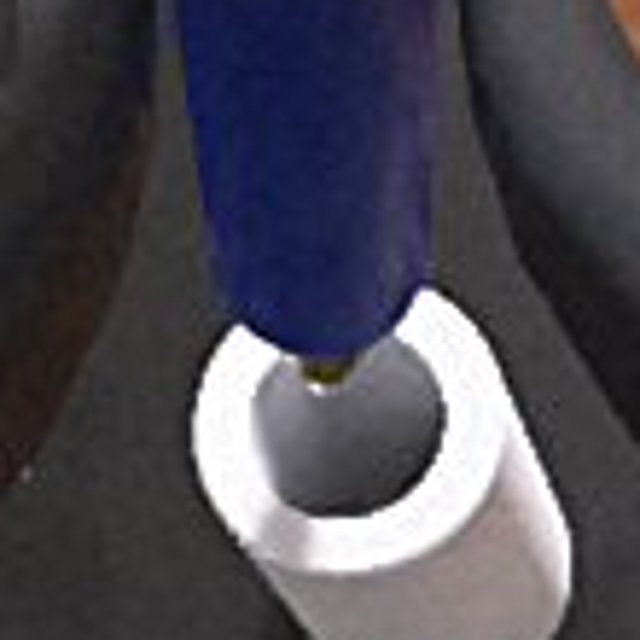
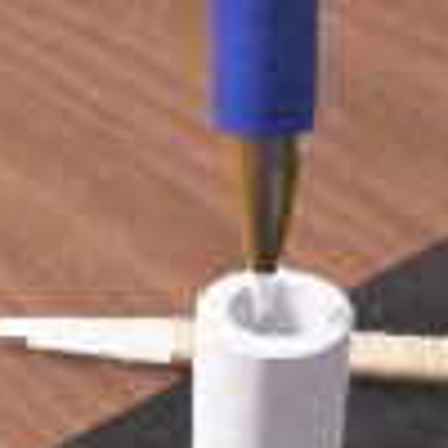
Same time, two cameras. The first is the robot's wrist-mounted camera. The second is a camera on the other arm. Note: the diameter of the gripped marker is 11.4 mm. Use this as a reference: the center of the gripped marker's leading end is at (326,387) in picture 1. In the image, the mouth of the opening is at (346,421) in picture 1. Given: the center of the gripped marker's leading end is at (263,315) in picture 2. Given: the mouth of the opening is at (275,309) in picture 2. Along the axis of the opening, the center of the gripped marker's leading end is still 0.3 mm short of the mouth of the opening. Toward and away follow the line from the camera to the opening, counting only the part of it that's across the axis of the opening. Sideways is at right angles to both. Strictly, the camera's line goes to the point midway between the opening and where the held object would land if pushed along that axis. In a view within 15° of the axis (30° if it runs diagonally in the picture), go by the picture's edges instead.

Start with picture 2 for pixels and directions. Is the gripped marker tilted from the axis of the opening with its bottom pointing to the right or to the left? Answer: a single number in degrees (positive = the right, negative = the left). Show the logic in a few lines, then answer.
Bottom at (263,315)
30 mm back along its center line: (265,58)
If it were straight, that would be at (276,75)
The difference has a component of 13.0 px to the left
At about 9.47 px/mm, that's 13.0 / 9.47 = 1.4 mm
Its rear end leans asin(1.4 / 30) = 3° that way, so its bottom points to the right
Final answer: 3

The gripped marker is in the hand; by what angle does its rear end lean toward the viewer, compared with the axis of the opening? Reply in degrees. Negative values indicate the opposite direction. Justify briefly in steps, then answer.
If it were straight, the gripped marker would be seen about 57° from end-on
It's seen about 67° from end-on
Its rear end leans 67 - 57 = 10° away from the viewer, so its bottom points toward the viewer
Final answer: -10

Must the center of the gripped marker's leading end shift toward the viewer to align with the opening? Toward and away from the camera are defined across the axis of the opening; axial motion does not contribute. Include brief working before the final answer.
Picture 2: bottom at (263,315), opening at (275,309)
Picture 1: bottom at (326,387), opening at (346,421)
Let g be the gap along the axis, d the offset away from picture 2's camera, and s the offset to the right in picture 2
s ≈ -1.4 mm
In picture 2 it looks -0.8 mm out along the axis: 0.84 g + 0.55 d = -0.8
In picture 1 it looks 2.3 mm out along the axis: 0.36 g - 0.75 d - 0.56 s = 2.3
Solving: g = 0.3 mm, d = -1.9 mm
Final answer: no
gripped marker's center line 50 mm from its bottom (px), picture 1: (308,48)
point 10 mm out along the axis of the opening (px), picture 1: (312,364)
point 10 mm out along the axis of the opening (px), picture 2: (280,235)
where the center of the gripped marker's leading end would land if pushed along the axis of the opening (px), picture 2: (263,317)
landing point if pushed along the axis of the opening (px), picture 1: (327,388)
